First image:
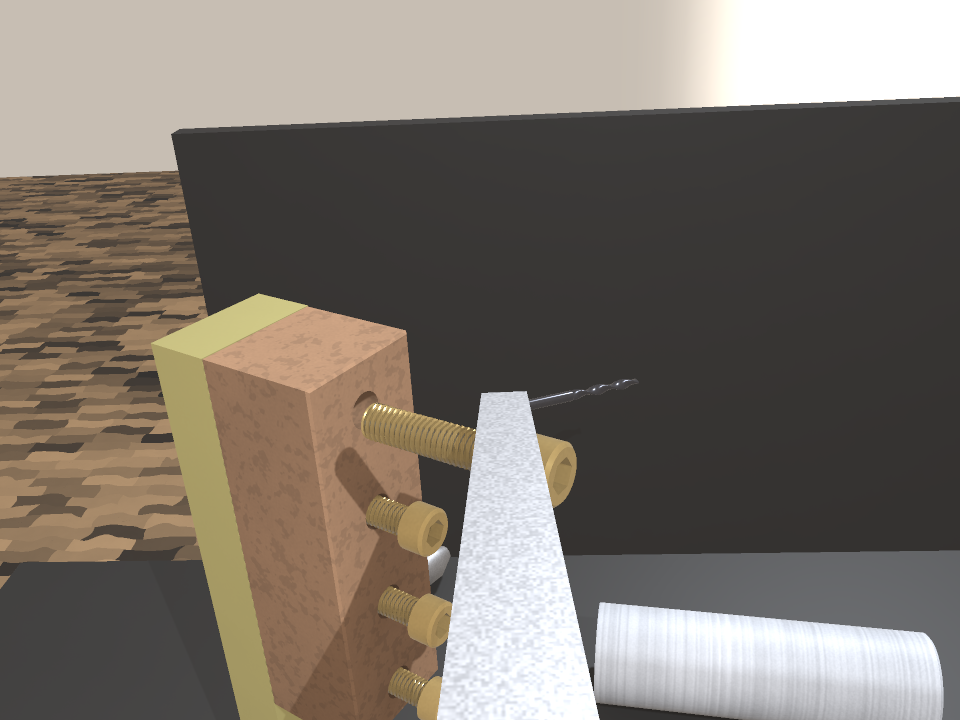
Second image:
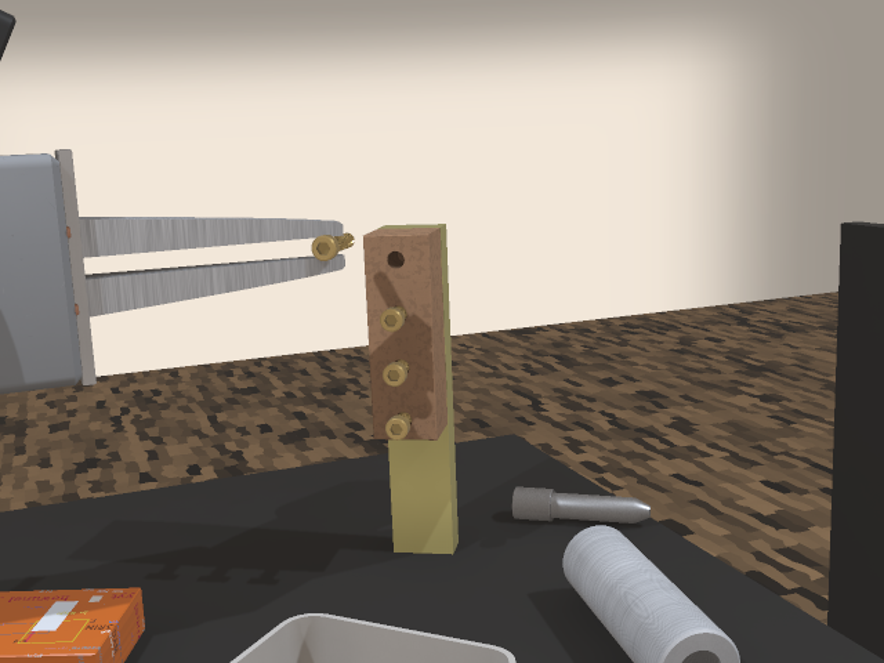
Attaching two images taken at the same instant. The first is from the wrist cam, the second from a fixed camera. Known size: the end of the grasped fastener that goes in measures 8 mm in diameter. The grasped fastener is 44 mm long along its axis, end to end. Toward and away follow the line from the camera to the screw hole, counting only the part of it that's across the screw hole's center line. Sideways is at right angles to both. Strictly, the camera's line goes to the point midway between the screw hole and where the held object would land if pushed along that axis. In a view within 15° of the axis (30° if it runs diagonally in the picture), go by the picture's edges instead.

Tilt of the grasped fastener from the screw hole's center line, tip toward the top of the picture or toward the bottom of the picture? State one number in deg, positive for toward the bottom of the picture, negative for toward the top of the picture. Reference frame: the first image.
1

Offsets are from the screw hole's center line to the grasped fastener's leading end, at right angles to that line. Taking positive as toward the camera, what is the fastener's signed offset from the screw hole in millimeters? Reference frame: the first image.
+24.3 mm

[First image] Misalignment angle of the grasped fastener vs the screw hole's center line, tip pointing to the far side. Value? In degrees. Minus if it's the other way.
1

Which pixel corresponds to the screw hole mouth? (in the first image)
(365, 410)

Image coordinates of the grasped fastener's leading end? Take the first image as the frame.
(372, 420)

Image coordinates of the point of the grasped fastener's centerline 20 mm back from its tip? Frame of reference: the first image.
(451, 443)

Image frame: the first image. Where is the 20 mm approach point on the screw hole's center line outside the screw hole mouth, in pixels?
(432, 431)

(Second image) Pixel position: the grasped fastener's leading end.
(347, 240)

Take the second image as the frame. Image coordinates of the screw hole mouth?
(395, 259)

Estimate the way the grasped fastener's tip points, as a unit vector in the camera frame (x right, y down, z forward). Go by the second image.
[0.18, -0.17, 0.97]

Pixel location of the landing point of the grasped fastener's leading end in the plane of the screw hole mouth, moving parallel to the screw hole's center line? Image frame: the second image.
(357, 235)

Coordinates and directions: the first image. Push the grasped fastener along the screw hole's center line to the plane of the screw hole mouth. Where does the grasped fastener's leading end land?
(298, 397)
